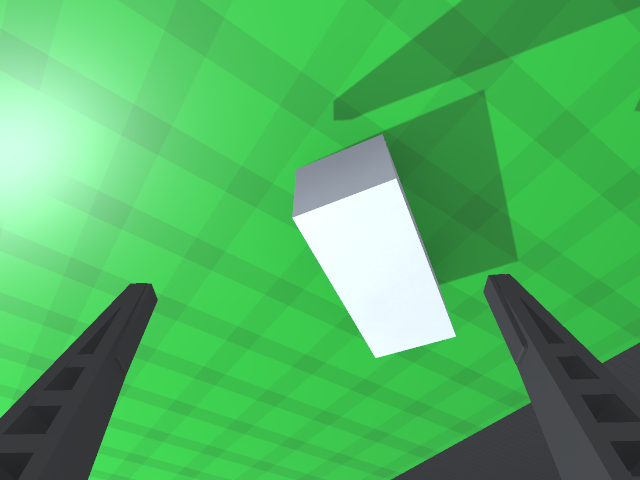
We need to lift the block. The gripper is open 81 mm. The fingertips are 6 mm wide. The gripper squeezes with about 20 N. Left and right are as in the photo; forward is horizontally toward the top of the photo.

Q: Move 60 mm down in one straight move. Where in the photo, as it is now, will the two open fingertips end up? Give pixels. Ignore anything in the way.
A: (206, 173) and (431, 167)

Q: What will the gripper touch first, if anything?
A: The table
